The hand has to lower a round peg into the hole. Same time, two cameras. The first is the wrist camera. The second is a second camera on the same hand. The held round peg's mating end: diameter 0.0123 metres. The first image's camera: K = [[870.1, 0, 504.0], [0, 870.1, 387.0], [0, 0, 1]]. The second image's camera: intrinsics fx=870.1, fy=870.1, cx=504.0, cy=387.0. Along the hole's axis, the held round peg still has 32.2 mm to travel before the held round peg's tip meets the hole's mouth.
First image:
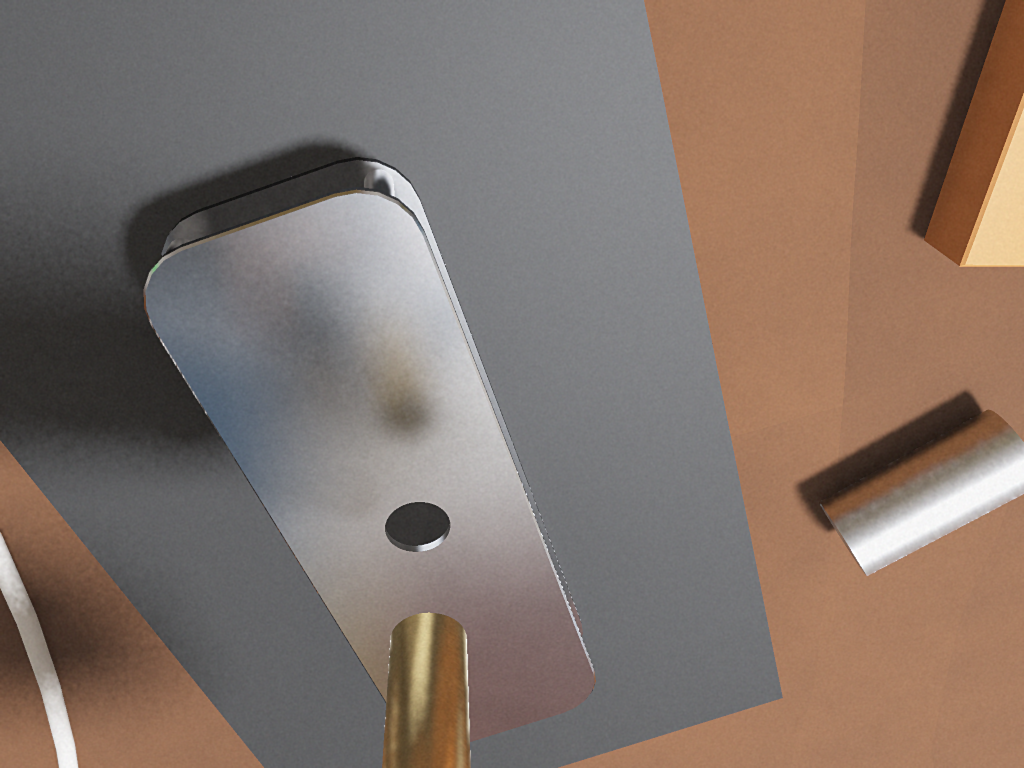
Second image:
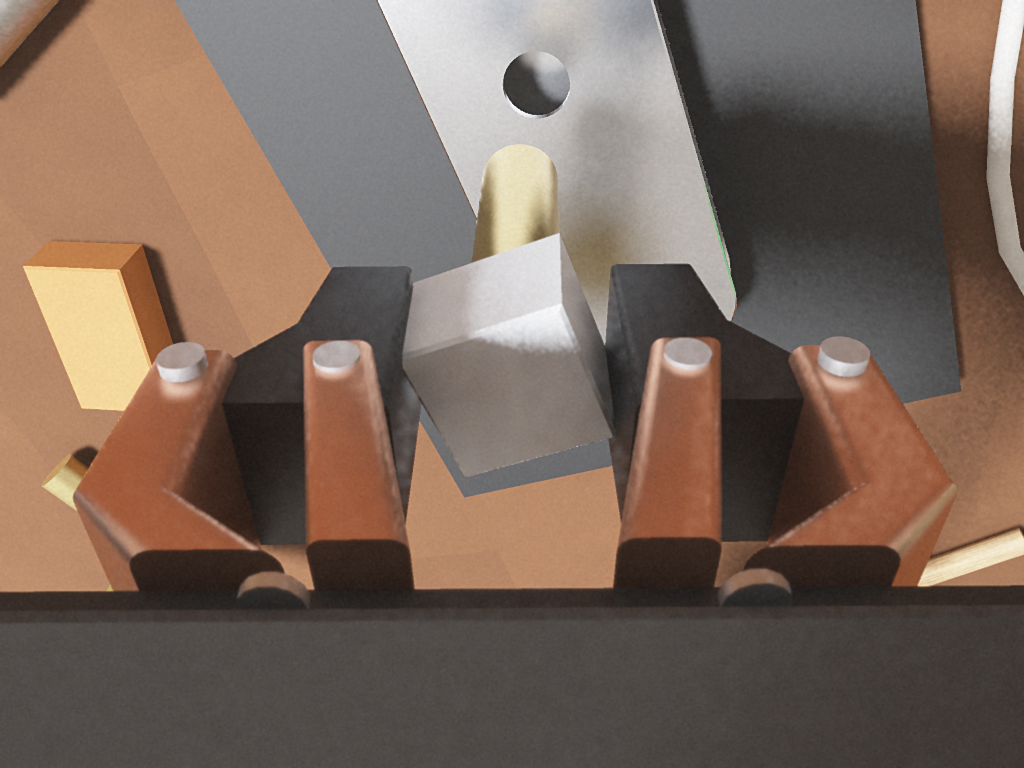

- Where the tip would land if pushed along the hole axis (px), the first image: (418, 510)
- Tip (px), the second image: (519, 180)
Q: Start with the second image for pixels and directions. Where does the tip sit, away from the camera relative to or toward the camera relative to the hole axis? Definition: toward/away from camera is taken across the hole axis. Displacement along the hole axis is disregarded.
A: Away
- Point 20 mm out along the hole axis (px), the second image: (527, 126)
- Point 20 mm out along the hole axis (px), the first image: (423, 603)
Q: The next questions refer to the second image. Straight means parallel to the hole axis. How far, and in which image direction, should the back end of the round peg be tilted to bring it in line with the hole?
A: 4° to the left
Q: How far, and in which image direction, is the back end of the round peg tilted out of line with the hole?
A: 4° to the right
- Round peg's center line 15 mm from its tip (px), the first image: (427, 719)
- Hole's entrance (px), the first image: (417, 527)
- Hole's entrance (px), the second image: (536, 85)
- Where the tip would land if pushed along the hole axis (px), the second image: (535, 108)
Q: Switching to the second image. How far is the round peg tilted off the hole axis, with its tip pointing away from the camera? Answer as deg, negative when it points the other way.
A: +1
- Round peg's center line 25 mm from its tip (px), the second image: (516, 257)
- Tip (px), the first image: (428, 639)
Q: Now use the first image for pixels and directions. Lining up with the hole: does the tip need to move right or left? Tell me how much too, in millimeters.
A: Left, 0.4 mm
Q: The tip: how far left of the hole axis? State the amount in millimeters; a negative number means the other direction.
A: -0.4
